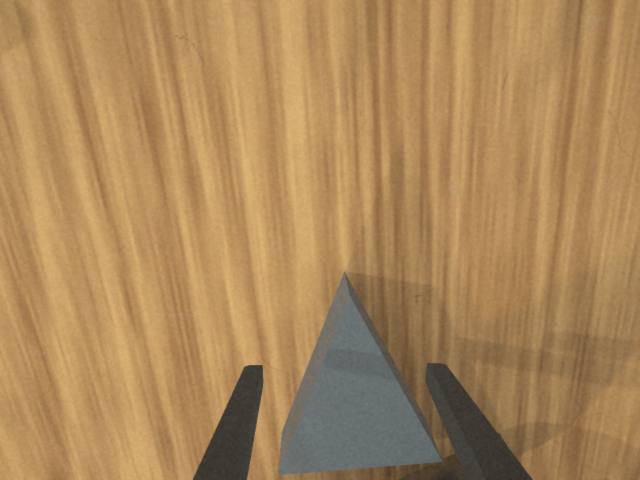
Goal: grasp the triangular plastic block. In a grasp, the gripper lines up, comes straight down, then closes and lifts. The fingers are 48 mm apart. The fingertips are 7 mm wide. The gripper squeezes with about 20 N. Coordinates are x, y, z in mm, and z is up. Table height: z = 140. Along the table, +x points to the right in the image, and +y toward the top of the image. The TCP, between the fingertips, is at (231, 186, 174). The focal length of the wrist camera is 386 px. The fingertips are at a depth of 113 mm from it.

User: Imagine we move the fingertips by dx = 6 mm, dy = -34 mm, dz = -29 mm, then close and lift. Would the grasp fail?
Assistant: Yes.

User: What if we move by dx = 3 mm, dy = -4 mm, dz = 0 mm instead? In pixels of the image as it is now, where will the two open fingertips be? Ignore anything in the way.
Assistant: (274, 383) and (435, 381)

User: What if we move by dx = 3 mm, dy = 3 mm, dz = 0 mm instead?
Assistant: (272, 363) and (436, 362)
